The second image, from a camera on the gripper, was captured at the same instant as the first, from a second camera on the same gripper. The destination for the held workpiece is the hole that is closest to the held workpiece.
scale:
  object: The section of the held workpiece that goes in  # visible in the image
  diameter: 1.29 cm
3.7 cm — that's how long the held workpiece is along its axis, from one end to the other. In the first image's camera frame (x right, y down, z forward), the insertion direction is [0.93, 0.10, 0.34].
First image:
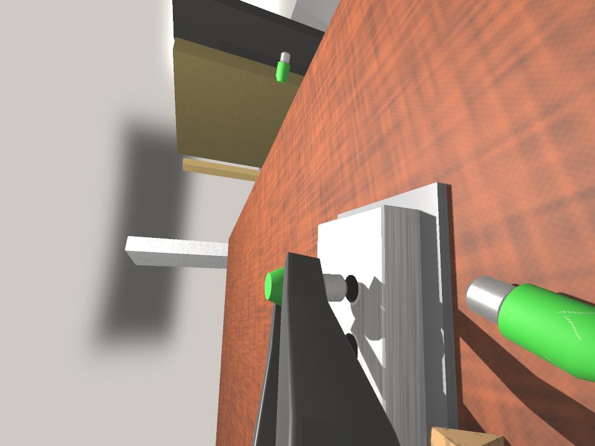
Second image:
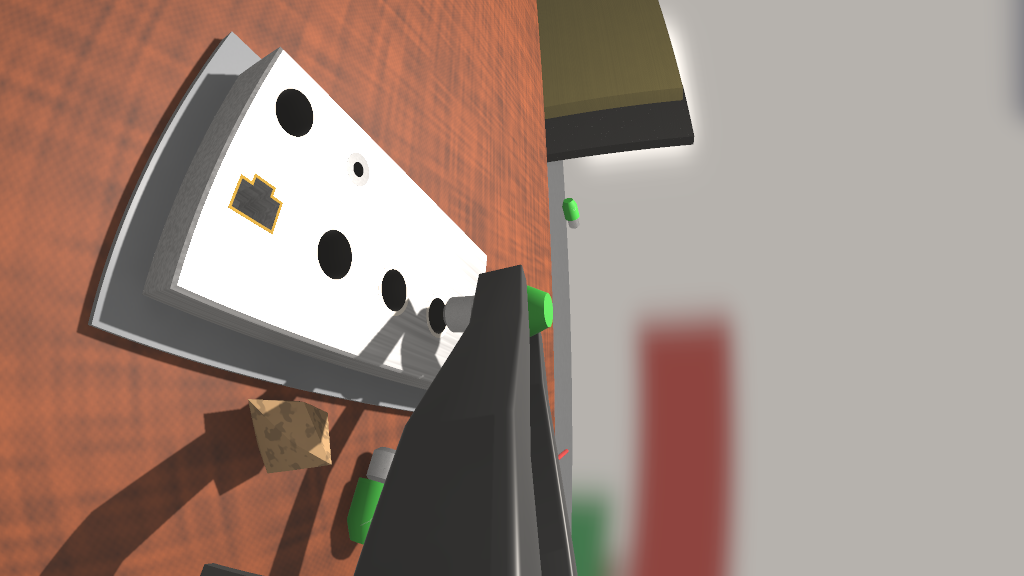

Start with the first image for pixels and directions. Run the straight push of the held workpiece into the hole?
Yes. It's lined up and straight, so slide it straight in.
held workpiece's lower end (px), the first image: (342, 287)
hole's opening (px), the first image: (351, 288)
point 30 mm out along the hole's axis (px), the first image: (293, 287)
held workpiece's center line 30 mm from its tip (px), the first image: (283, 286)
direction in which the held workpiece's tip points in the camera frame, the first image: [0.93, 0.11, 0.34]
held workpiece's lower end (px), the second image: (449, 315)
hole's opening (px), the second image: (438, 315)
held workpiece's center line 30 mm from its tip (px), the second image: (527, 311)
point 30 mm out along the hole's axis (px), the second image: (514, 312)
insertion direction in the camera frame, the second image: [-0.93, 0.07, 0.35]
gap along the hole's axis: 4.7 mm
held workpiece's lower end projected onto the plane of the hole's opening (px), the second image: (438, 315)
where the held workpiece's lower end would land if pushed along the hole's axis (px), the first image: (350, 288)
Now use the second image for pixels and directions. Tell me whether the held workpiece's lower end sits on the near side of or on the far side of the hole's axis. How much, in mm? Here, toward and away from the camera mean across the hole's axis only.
far side, 0.1 mm
